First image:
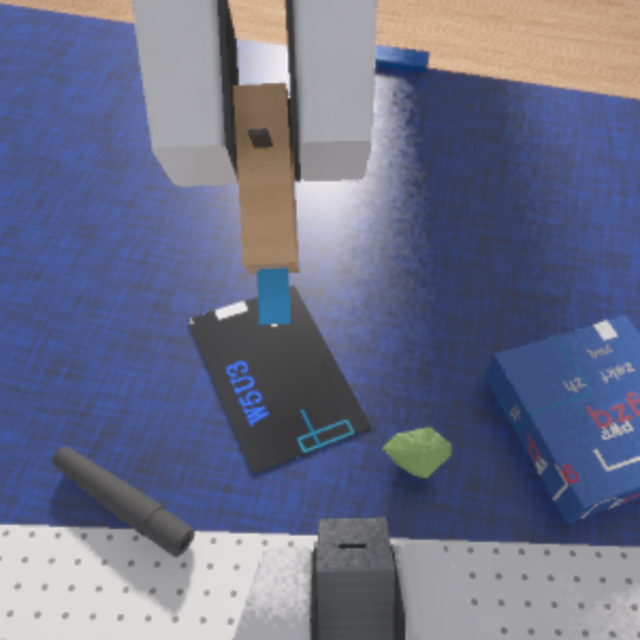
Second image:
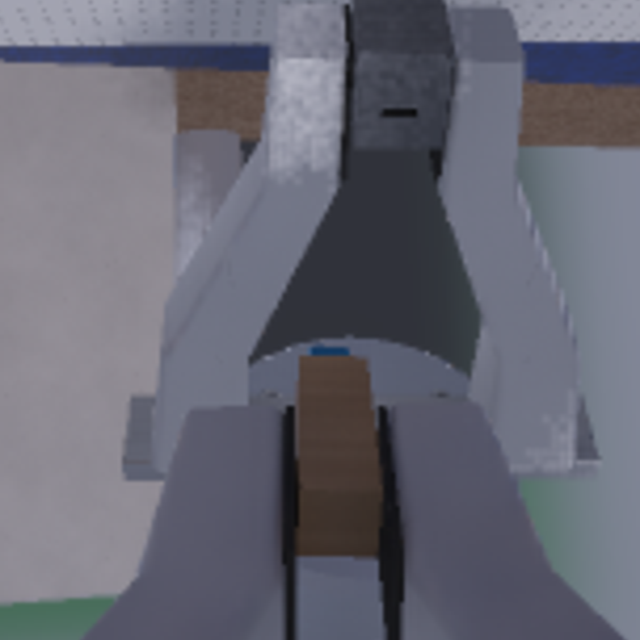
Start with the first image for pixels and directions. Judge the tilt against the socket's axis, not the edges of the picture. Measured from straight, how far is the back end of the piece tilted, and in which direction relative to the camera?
20°, away from the camera

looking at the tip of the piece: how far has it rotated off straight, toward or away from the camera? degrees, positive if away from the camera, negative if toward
-20°

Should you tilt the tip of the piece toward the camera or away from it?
away

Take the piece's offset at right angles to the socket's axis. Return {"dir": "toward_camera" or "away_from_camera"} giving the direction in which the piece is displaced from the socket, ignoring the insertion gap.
{"dir": "toward_camera"}

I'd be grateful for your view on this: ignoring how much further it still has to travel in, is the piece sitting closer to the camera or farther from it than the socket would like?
closer

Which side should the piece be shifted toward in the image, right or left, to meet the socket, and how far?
Right, 11.1 mm
